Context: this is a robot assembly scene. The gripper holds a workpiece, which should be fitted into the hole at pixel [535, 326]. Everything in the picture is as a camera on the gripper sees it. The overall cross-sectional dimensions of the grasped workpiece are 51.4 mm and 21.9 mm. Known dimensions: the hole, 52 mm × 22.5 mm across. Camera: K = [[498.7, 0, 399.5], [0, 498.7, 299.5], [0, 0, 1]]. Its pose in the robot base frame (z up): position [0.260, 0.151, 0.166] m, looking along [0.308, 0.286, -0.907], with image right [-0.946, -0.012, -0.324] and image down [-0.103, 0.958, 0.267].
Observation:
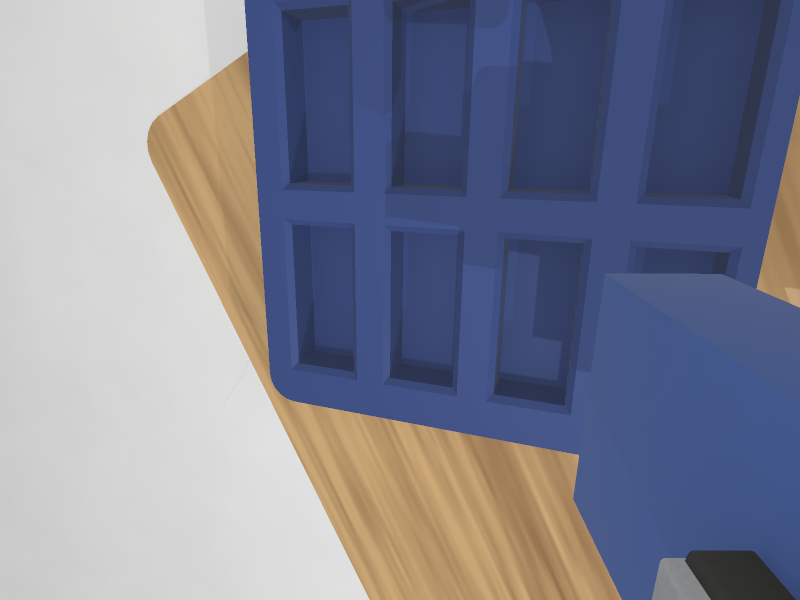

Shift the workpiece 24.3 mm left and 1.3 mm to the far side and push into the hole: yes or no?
No. Tilt the workpiece's tail end 19° left and 4° to the near side, pivoting on its leading end. Then make that move, and guide it straight in.

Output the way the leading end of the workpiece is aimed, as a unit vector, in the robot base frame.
[0.33, -0.03, -0.94]

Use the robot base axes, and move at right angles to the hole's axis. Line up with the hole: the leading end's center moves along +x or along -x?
+x

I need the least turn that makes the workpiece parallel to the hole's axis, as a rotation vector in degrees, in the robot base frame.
[2, 19, 0]

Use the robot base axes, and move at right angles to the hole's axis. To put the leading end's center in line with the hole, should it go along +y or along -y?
+y

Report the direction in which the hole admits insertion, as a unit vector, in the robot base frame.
[0.00, 0.00, -1.00]

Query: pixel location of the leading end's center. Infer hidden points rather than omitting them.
(639, 393)

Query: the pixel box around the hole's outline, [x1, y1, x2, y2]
[492, 239, 584, 408]

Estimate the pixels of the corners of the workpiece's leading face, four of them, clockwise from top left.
(606, 275), (714, 276), (668, 494), (575, 494)

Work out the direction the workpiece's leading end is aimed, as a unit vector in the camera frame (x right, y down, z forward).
[-0.01, -0.32, 0.95]

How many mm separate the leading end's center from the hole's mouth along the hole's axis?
45.9 mm

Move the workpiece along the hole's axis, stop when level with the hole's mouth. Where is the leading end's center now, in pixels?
(621, 324)

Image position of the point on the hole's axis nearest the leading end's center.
(518, 391)

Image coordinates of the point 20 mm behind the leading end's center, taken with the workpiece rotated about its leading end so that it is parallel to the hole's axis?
(653, 445)

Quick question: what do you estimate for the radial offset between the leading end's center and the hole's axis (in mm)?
24.3 mm
